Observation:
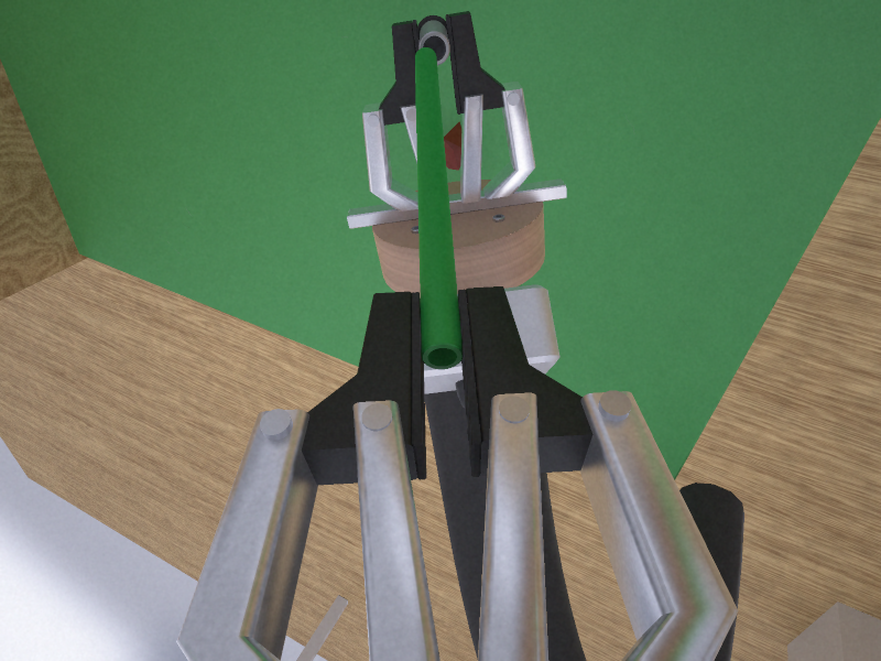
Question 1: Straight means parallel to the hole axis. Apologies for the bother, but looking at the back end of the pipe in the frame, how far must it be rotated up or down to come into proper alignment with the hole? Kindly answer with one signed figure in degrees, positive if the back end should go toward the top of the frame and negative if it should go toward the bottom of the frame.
+11°
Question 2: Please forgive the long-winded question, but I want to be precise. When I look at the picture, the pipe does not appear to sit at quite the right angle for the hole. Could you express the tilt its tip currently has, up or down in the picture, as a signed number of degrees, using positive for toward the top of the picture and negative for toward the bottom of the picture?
+11°
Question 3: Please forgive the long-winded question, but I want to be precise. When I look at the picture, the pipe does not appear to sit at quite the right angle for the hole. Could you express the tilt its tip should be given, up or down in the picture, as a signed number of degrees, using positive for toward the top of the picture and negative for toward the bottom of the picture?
-11°
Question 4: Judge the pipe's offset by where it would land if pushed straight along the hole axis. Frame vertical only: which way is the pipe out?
Toward the bottom
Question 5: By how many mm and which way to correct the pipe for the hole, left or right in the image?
3 mm right
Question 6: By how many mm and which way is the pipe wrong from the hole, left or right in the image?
3 mm left
